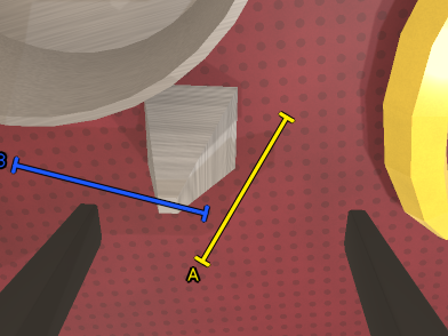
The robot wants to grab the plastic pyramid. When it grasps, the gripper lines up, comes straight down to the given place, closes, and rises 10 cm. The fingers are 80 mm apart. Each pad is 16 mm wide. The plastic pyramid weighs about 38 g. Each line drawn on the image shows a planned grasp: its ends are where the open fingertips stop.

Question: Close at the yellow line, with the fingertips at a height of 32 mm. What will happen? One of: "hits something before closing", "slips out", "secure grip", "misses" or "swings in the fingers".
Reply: misses
